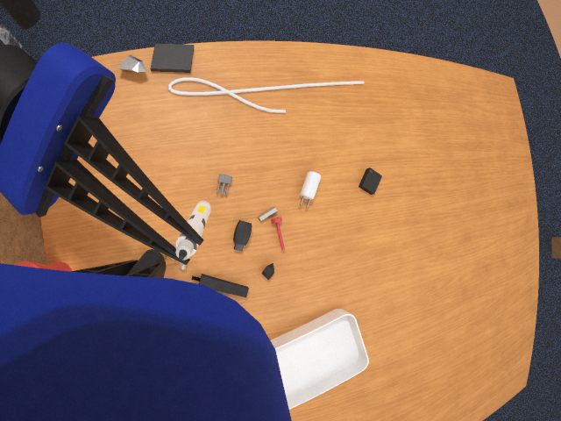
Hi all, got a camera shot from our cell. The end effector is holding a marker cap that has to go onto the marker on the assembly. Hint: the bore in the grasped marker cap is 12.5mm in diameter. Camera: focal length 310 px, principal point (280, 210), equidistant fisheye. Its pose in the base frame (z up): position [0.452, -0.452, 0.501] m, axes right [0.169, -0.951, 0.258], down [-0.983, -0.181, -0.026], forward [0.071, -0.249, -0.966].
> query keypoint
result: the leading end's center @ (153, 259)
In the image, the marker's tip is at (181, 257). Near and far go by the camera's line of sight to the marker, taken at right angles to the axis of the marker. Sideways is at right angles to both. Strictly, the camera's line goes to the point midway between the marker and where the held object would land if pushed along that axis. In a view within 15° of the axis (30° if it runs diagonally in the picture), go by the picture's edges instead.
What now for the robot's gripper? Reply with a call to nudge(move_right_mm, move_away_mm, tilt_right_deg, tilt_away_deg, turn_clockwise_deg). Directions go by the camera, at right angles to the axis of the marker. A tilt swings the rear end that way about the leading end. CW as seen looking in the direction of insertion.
nudge(14.8, -10.6, 3, -3, 0)
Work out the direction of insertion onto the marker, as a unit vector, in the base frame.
[0.32, -0.08, -0.95]
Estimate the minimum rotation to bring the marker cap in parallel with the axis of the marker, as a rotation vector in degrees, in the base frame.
[3, 2, 1]
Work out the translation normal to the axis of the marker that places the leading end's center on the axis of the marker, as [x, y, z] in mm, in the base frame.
[4.6, -17.4, 3.0]
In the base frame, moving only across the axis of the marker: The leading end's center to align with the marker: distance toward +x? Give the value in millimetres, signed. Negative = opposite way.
5
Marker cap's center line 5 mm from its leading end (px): (151, 263)
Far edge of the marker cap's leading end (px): (149, 268)
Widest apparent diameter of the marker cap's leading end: 23 px
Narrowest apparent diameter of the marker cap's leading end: 19 px
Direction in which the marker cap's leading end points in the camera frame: [-0.05, -0.29, 0.96]
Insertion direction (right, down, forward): [-0.11, -0.27, 0.96]
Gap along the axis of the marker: 1 mm
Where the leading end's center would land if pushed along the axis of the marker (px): (154, 259)
